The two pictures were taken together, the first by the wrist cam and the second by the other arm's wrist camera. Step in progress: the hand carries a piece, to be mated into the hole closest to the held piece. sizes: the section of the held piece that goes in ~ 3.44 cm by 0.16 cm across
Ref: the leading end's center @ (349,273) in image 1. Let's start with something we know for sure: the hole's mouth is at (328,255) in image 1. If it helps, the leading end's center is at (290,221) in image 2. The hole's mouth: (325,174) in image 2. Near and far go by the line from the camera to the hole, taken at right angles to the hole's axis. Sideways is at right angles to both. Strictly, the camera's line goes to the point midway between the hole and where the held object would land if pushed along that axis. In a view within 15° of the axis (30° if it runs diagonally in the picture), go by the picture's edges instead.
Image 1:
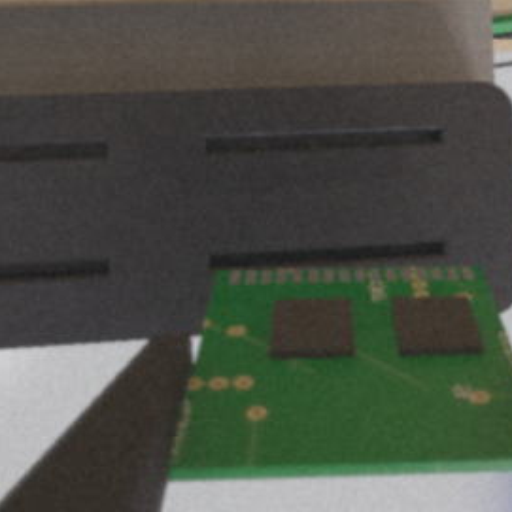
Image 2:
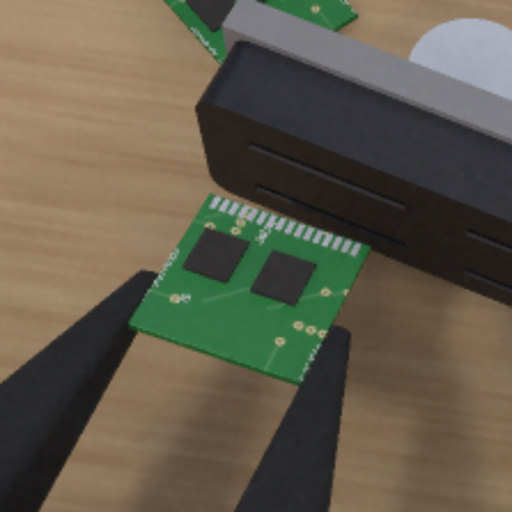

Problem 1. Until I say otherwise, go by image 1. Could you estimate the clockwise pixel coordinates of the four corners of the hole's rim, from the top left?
(208,255), (444,242), (445,255), (208,268)

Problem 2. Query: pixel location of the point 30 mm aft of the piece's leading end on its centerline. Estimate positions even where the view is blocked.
(360,414)

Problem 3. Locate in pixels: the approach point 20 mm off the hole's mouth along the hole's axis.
(343,282)

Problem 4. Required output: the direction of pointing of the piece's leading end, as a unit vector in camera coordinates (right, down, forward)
[-0.05, -0.22, 0.97]

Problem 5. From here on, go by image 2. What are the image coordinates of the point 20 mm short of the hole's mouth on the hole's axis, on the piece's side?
(281,253)

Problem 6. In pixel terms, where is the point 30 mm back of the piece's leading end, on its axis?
(231,325)

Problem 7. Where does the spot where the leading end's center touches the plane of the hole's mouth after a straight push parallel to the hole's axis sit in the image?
(318,171)

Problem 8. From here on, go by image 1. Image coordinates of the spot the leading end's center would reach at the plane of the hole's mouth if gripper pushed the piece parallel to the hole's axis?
(339,256)

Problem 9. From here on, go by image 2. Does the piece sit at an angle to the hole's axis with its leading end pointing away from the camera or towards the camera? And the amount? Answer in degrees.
away, 16°

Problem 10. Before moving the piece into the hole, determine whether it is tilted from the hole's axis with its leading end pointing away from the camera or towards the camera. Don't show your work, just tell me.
away

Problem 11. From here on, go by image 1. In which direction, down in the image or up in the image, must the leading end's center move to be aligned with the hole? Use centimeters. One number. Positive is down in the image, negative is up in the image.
-0.02
